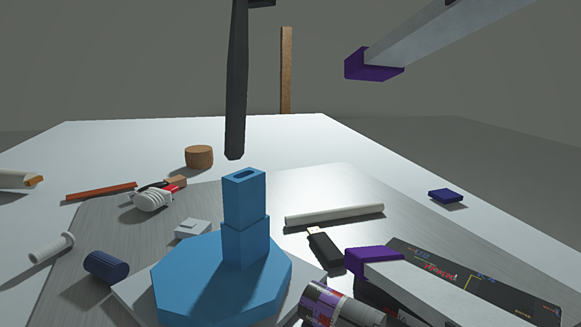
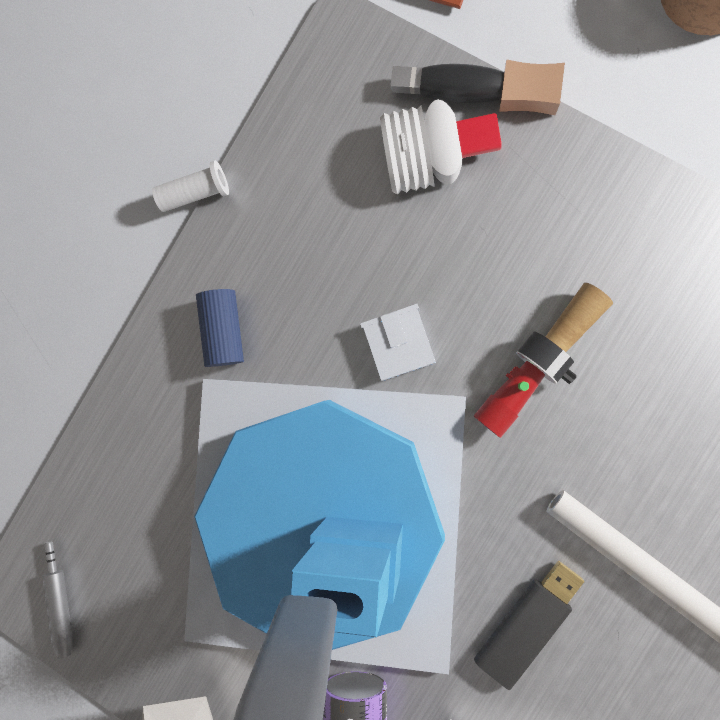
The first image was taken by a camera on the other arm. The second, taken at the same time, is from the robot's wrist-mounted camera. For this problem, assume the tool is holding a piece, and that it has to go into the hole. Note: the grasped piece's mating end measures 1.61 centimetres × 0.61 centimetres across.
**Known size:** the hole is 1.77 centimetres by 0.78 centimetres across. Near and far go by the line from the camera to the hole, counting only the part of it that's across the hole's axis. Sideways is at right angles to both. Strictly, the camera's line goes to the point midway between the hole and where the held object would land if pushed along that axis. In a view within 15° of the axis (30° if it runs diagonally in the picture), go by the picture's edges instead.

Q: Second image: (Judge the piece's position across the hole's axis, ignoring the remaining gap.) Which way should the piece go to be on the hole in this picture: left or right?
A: right

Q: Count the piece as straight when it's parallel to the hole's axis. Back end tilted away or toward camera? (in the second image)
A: toward

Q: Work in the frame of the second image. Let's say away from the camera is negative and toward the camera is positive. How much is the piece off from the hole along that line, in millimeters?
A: +1.0 mm

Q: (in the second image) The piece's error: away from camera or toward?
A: Toward the camera.

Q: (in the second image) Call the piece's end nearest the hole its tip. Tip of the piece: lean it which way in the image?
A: Right

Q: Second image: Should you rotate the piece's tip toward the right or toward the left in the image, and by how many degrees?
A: Toward the right, 6°

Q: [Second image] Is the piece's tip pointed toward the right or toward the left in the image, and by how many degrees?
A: Toward the left, 6°
